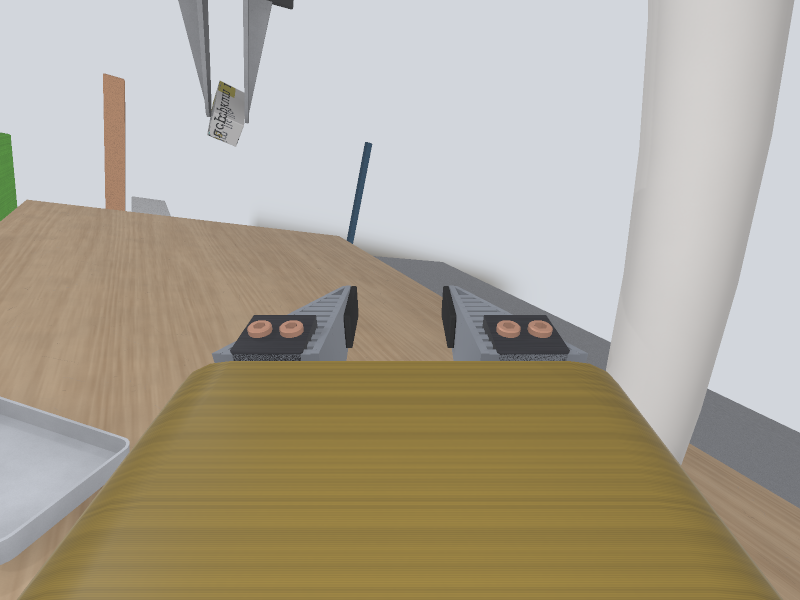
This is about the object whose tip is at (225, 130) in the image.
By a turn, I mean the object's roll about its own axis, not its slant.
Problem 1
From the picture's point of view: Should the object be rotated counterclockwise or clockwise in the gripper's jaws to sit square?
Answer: Counterclockwise
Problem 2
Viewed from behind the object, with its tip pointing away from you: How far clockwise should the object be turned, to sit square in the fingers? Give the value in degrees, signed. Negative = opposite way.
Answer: +18
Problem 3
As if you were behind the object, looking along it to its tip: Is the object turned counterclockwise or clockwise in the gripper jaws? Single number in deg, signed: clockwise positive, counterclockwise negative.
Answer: -18
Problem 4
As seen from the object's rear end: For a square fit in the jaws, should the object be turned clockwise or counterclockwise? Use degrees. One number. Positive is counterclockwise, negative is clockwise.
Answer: -18
